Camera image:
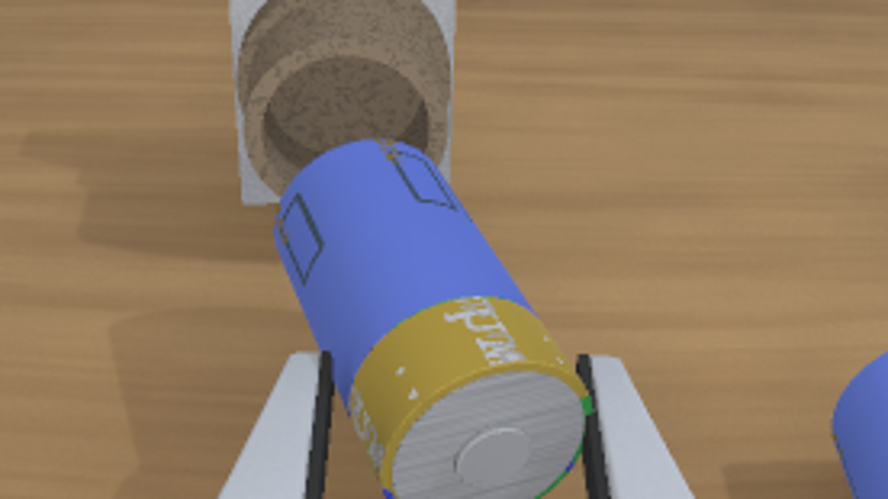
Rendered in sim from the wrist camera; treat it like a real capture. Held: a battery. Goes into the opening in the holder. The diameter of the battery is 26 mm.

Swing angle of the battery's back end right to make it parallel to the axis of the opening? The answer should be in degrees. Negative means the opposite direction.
-15
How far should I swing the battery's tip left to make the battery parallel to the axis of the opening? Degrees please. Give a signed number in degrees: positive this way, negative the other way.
-15
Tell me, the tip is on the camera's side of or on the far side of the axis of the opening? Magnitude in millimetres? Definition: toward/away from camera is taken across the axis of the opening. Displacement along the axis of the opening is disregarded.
Far side, 2.3 mm
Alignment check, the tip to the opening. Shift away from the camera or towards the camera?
Towards
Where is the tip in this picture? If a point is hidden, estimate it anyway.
(361, 216)
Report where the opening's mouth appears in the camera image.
(346, 132)
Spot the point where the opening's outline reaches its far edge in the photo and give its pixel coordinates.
(349, 202)
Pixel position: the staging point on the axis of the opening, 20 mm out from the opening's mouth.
(348, 201)
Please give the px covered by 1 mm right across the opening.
6.4
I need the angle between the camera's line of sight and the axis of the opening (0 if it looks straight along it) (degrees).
30 deg
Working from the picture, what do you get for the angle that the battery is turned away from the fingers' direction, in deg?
20 deg
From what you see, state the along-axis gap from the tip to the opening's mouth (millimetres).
20.7 mm
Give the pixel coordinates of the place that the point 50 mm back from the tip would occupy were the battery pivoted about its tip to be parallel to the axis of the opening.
(376, 464)
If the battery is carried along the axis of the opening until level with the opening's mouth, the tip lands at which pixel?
(357, 144)
